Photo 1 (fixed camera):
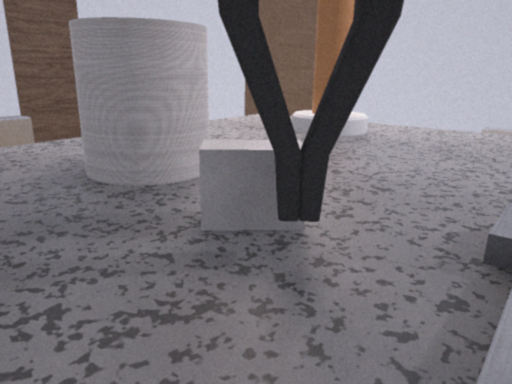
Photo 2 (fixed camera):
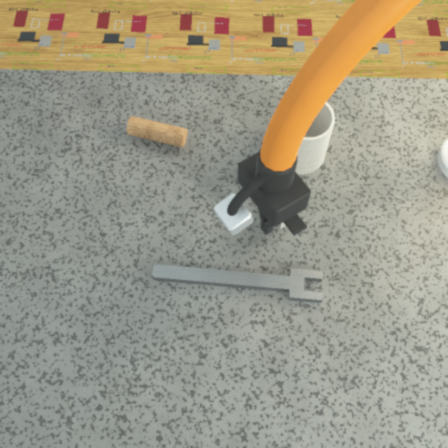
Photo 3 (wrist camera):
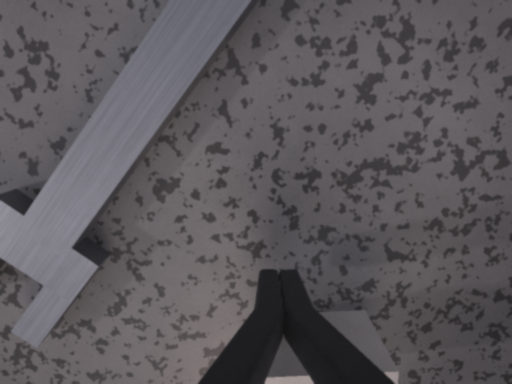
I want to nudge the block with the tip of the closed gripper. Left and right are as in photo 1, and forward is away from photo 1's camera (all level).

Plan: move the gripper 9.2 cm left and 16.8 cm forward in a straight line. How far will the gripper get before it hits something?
About 1.8 cm
